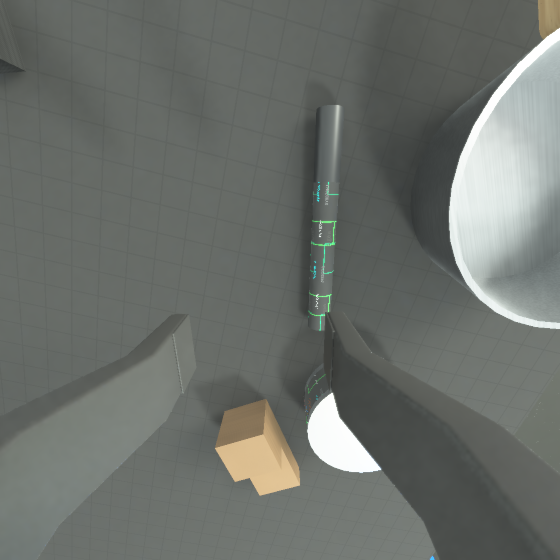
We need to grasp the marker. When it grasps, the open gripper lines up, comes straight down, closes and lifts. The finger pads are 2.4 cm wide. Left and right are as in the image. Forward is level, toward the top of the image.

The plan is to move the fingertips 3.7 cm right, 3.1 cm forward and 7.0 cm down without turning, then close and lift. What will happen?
The fingers miss it, and close on air.

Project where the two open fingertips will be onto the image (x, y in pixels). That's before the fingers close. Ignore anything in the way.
(286, 236) and (370, 234)

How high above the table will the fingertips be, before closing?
2.4 cm
